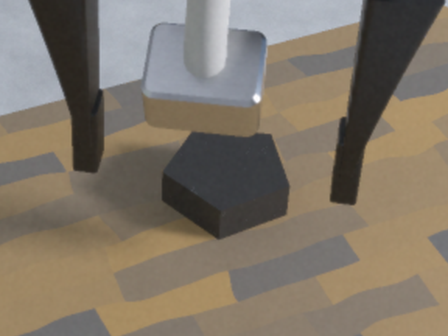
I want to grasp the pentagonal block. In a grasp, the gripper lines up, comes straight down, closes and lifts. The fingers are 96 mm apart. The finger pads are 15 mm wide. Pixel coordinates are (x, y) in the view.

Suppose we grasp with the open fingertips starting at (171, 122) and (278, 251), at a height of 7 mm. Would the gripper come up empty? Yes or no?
No
